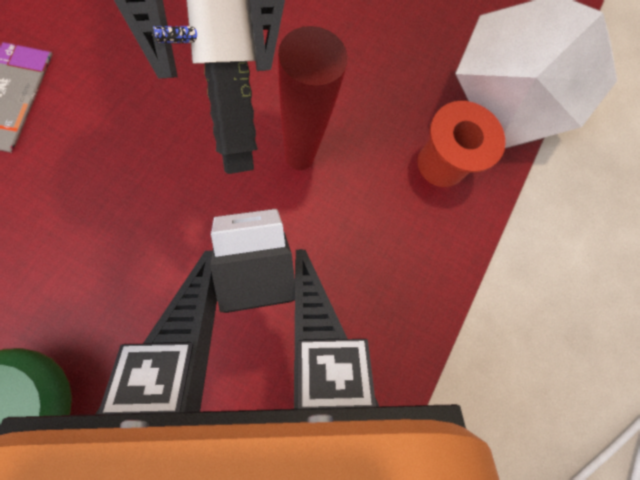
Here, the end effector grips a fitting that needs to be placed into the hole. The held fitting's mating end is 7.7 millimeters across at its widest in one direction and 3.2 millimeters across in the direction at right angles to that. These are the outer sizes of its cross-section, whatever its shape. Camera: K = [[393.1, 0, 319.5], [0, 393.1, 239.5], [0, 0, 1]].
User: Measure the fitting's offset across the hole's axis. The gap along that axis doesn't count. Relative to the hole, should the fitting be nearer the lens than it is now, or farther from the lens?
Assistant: Nearer
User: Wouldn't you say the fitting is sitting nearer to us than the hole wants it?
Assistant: No
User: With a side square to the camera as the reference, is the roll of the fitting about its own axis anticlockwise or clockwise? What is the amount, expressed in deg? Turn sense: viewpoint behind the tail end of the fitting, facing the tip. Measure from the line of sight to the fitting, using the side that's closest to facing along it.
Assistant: 17° anticlockwise
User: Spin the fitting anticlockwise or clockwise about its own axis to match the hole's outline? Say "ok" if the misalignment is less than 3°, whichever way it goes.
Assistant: Clockwise
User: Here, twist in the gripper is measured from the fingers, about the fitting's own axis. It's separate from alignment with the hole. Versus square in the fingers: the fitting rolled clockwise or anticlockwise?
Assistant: Anticlockwise
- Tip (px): (239, 171)
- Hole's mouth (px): (246, 219)
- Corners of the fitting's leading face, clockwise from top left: (224, 172), (250, 167), (254, 170), (227, 174)
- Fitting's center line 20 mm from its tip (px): (229, 93)
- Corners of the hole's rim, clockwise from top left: (232, 219), (260, 216), (261, 219), (231, 223)
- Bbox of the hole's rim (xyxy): [231, 216, 261, 223]
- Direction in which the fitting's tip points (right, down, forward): [0.04, 0.91, 0.41]
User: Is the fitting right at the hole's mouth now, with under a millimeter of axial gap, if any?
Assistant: No
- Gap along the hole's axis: 12.8 mm
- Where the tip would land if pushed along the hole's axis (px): (246, 215)
